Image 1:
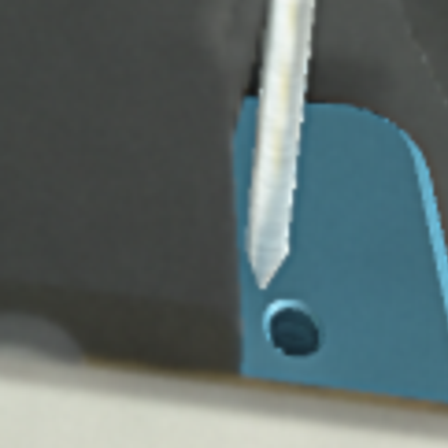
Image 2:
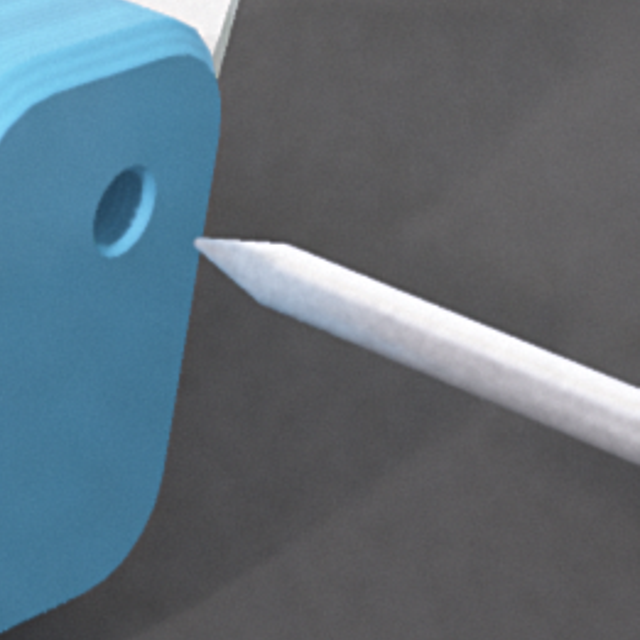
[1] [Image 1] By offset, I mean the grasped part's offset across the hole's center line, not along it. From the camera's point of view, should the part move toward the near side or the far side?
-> Toward the near side.
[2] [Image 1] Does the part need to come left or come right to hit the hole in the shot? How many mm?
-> Right, 3.3 mm
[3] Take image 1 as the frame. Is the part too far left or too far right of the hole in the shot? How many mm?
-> Left, 3.3 mm
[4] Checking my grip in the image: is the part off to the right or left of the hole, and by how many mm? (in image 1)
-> Left, 3.3 mm
